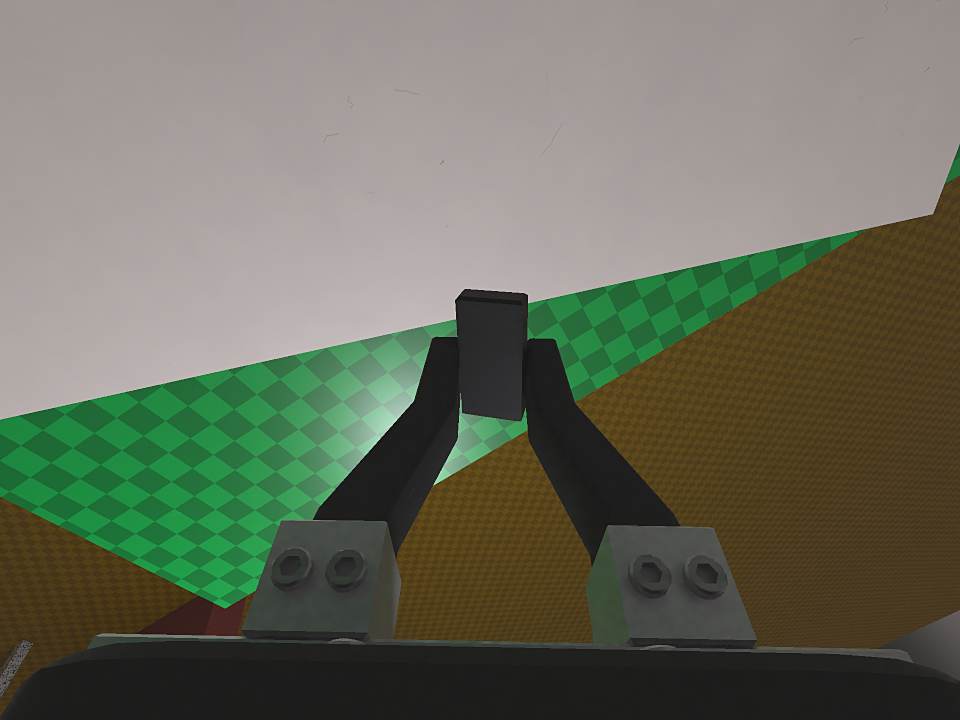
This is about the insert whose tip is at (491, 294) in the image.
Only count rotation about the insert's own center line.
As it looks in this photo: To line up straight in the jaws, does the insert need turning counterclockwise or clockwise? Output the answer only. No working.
counterclockwise

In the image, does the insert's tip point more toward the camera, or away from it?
toward

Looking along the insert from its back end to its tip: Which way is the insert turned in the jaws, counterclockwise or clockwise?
counterclockwise
